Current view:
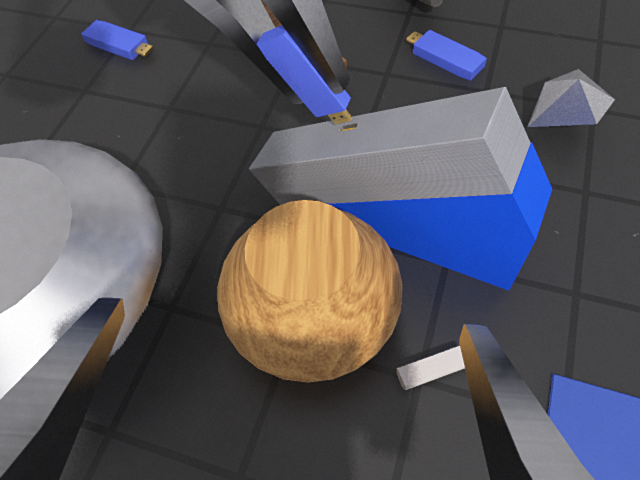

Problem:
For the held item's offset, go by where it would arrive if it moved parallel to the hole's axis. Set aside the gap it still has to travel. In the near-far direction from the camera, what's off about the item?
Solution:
It's too far from the camera.

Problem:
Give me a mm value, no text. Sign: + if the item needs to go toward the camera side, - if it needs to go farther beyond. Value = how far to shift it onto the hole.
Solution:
2.1

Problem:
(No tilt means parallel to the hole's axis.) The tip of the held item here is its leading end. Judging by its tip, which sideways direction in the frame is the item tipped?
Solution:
Right

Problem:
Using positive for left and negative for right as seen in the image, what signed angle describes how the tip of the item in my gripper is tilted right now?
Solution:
-4°

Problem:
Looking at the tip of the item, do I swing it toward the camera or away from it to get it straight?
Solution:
Toward

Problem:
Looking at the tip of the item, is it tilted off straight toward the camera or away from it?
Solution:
Away

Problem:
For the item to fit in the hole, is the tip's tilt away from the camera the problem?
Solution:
Yes
